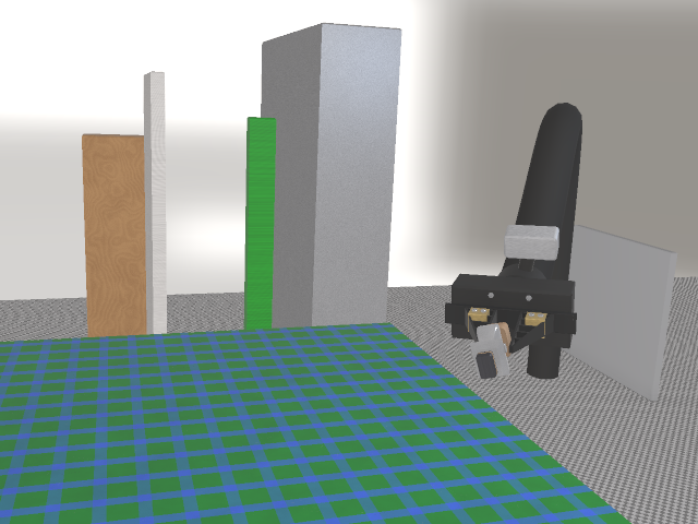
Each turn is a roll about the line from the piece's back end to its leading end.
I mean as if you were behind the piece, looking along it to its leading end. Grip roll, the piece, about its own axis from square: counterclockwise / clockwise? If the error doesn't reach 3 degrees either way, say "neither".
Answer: Clockwise
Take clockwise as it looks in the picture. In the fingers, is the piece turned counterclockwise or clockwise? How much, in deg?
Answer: Counterclockwise, 14 degrees
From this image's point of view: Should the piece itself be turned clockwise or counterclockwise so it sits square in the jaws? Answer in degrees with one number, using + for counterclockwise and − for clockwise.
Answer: -14
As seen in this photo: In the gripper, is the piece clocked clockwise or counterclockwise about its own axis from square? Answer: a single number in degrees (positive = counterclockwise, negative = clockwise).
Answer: 14
